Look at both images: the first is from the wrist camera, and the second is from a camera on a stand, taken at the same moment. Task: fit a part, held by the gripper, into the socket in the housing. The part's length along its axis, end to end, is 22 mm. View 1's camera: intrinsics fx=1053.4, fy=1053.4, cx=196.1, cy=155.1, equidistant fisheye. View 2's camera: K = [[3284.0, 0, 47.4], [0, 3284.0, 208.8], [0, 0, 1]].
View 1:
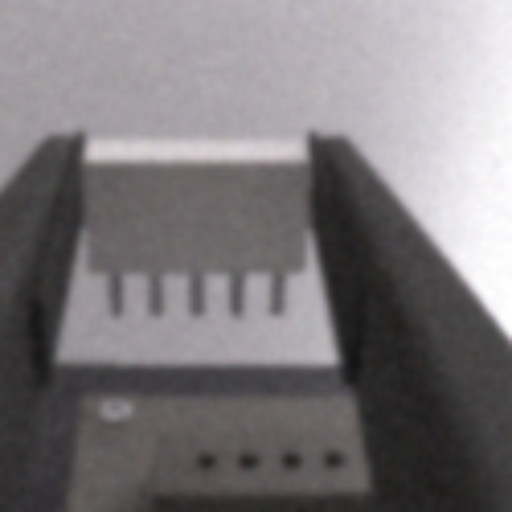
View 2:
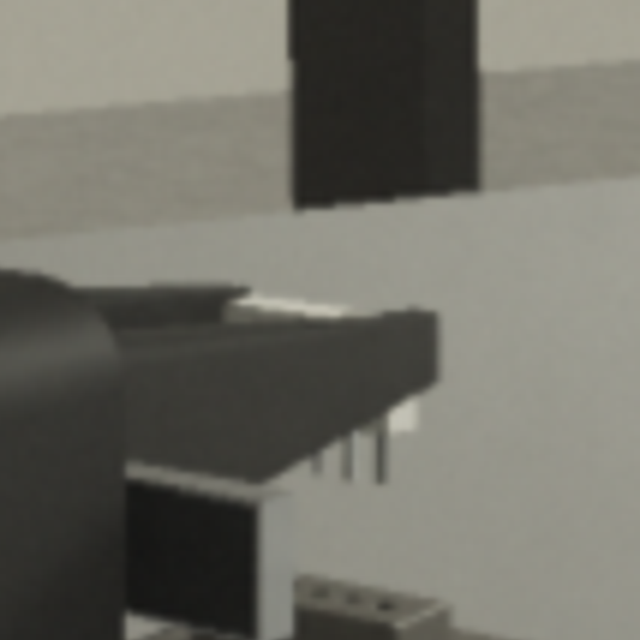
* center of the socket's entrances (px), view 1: (291, 460)
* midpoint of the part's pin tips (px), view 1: (196, 312)
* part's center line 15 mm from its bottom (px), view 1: (196, 206)
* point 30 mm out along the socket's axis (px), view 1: (304, 244)
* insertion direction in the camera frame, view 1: [0.00, 0.90, 0.43]
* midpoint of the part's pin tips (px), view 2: (318, 473)
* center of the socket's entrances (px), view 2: (318, 592)
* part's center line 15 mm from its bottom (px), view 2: (318, 362)
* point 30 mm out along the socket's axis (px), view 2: (313, 363)
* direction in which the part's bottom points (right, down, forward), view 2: [0.01, 0.99, 0.15]
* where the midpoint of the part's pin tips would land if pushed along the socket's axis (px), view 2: (319, 548)
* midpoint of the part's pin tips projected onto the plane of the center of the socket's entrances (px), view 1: (196, 378)

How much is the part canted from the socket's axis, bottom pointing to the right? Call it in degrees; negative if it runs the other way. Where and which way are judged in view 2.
-2

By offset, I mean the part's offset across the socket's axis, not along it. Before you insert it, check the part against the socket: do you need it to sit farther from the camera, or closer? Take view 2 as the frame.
Closer

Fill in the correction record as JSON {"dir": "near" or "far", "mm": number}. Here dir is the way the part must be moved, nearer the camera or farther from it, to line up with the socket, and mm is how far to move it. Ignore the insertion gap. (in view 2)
{"dir": "near", "mm": 19.9}

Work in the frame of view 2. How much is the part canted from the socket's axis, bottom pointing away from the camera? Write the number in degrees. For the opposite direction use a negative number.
-2

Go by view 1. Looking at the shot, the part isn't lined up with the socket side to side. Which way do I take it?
Right

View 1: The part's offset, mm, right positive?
-12.1 mm
